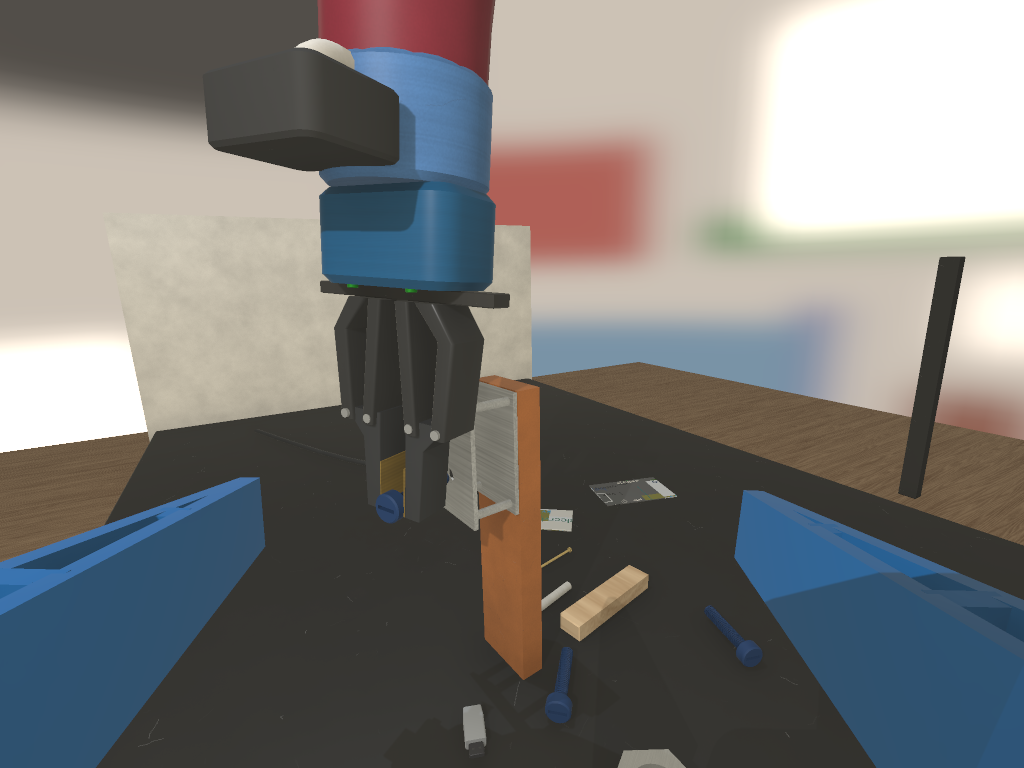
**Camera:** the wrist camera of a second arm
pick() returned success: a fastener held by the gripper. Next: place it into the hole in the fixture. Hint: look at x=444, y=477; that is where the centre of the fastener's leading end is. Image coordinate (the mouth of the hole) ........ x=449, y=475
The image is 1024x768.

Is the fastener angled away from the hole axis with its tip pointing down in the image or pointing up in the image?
up

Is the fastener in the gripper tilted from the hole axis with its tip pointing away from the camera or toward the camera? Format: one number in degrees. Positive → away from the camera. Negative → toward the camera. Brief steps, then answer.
If it were straight, the fastener would be seen about 65° from end-on
It's seen about 43° from end-on
Its rear end leans 65 - 43 = 22° toward the camera, so its tip points away from the camera
Answer: 22

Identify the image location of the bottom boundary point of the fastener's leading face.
x=446, y=483

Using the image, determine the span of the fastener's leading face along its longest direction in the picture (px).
13

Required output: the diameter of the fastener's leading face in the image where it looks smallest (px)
10

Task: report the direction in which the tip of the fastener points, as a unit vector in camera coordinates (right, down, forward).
[0.49, -0.18, 0.85]

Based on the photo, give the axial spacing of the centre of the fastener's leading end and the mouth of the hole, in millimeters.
3.6

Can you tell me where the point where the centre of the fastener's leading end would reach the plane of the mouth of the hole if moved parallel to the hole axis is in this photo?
x=449, y=475
